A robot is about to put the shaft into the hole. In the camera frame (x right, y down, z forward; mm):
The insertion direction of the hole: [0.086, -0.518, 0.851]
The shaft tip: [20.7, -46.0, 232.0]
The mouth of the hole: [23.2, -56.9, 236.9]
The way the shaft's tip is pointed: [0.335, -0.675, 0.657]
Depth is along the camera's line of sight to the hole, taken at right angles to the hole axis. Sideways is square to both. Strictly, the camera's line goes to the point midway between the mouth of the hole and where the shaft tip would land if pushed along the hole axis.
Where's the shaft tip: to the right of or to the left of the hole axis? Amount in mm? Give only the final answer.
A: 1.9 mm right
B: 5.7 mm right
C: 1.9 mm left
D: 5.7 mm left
C
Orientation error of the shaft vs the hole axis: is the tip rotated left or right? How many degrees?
Right, 15.2°
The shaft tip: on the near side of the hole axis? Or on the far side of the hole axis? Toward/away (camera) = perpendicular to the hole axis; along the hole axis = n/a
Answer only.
Far side
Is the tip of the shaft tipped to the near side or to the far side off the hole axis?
Near side
